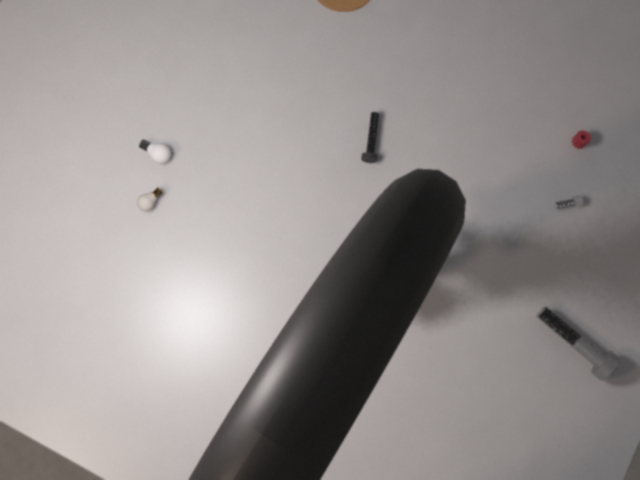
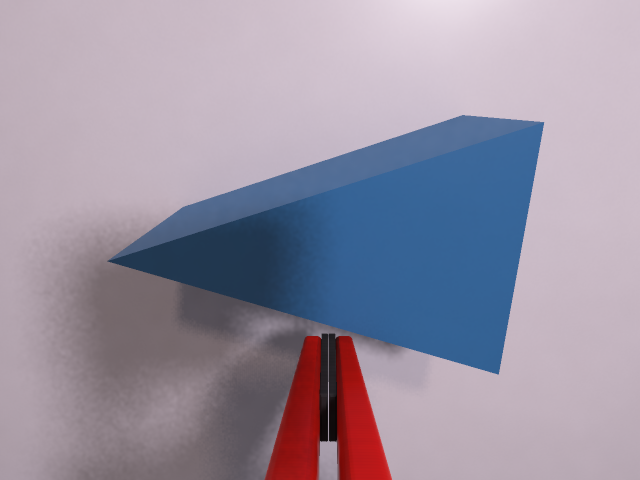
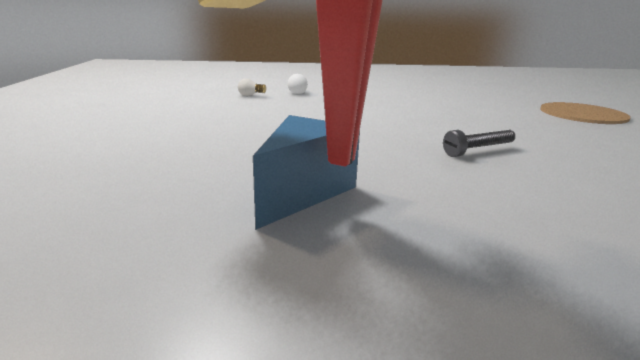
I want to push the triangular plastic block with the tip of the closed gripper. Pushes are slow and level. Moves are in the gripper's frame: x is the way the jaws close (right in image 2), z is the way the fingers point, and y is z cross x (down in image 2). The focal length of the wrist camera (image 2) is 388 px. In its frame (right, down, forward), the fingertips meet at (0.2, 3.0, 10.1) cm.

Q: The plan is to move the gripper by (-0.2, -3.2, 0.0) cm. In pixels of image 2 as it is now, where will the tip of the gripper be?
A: (321, 239)

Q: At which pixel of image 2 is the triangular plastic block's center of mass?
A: (368, 229)

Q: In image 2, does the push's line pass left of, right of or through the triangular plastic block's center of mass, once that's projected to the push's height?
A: Left of it

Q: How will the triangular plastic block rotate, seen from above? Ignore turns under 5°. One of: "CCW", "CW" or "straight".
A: CW

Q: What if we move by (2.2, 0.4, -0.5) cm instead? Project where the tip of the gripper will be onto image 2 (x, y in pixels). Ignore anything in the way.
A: (416, 381)

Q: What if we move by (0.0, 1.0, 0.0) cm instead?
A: (328, 383)

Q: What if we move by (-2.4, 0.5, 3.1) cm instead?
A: (257, 309)

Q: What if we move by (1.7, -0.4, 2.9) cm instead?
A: (379, 289)

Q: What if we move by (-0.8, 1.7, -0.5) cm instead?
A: (298, 418)
